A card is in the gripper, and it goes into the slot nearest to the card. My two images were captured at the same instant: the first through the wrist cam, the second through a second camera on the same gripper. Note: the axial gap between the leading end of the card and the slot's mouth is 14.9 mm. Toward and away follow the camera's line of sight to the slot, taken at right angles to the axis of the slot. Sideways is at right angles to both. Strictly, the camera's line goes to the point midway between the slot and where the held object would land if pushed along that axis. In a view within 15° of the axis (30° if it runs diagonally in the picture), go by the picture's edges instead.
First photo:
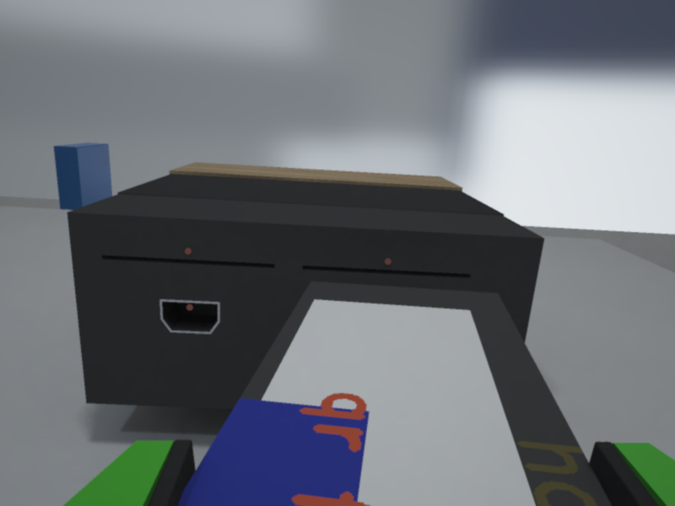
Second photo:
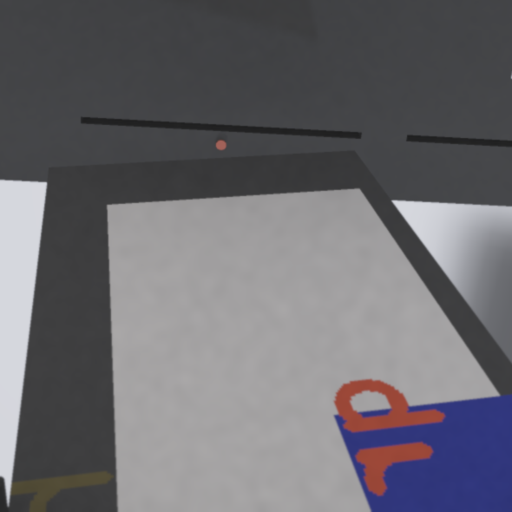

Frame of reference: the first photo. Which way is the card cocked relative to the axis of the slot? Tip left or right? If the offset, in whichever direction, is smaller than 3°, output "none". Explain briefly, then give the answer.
Tip at (402, 288)
50 mm back along its center line: (399, 377)
If it were straight, that would be at (442, 380)
The difference has a component of 38.6 px left
At about 5.29 px/mm, that's 38.6 / 5.29 = 7.3 mm
Its tail end leans asin(7.3 / 50) = 8° that way, so its tip points right
Answer: right
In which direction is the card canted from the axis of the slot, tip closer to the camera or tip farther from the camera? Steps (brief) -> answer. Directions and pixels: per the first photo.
Tip at (402, 288)
50 mm back along its center line: (399, 377)
If it were straight, that would be at (442, 380)
The difference has a component of 16.4 px closer to the camera
At about 4.66 px/mm, that's 16.4 / 4.66 = 3.5 mm
Its tail end leans asin(3.5 / 50) = 4° that way, so its tip points farther from the camera
Answer: farther
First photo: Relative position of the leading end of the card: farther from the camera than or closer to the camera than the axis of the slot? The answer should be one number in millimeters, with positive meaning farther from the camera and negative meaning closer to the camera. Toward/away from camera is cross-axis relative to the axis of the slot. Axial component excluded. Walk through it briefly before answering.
The first photo: tip at (402, 288), slot at (386, 271)
The second photo: tip at (206, 160), slot at (222, 127)
Let g be the gap along the axis, d the offset away from the first photo's camera, and s the offset to the right in the first photo
s ≈ 2.3 mm
In the first photo it looks 6.0 mm out along the axis: 0.34 g + 0.94 d - 0.02 s = 6.0
In the second photo it looks 5.8 mm out along the axis: 0.39 g - 0.84 d + 0.38 s = 5.8
Solving: g = 14.9 mm, d = 1.0 mm
Answer: 1.0
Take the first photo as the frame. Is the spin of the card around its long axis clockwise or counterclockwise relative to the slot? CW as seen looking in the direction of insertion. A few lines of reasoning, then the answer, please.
Across its tip, its midline runs from (315, 282) to (492, 294)
Matched to the slot, that would run from (315, 279) to (492, 297)
So it's rolled about 2° counterclockwise
Answer: counterclockwise
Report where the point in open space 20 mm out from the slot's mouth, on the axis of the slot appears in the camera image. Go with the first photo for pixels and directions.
(395, 294)
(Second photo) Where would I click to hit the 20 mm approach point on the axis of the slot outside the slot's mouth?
(220, 173)
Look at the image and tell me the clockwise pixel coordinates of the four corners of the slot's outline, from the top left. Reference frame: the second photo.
(85, 117), (357, 132), (356, 138), (85, 123)
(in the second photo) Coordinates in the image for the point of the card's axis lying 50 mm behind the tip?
(264, 344)
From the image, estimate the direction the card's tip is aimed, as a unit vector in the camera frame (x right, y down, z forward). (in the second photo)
[-0.17, -0.45, 0.88]
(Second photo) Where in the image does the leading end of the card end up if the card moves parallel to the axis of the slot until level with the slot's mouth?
(208, 127)
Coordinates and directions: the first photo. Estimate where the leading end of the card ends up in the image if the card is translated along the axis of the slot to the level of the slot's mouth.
(394, 272)
